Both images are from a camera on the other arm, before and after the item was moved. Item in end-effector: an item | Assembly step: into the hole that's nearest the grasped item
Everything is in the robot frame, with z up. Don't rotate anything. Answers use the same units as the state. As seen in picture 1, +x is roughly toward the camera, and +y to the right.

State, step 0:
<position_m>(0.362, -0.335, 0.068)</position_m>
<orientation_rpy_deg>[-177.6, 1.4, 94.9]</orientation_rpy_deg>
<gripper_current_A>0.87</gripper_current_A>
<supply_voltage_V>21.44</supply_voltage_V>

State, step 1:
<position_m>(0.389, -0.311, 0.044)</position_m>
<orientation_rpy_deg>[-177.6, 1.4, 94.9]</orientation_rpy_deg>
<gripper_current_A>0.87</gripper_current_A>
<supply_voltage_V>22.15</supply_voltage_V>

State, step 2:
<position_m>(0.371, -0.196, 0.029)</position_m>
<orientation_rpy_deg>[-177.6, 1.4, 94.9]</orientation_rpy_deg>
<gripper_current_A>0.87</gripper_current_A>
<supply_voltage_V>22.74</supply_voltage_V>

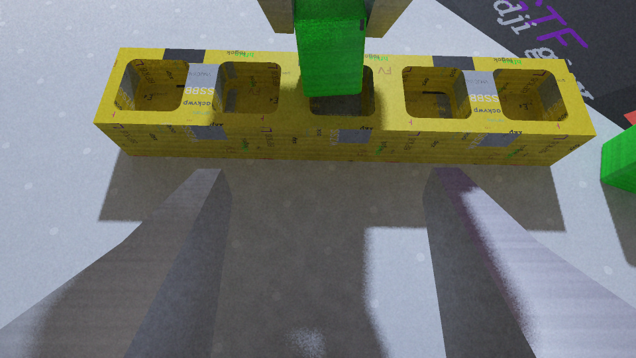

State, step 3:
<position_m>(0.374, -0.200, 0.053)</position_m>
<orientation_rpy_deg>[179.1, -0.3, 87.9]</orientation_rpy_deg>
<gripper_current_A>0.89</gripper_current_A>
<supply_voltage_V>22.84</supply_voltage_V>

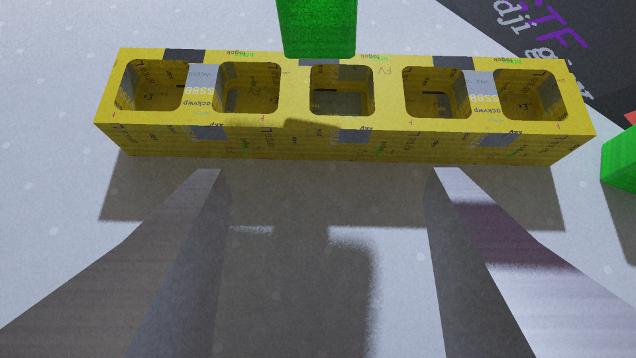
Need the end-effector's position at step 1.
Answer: (0.389, -0.311, 0.044)
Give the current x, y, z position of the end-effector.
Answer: (0.374, -0.200, 0.053)
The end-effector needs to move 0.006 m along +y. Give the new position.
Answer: (0.374, -0.194, 0.053)
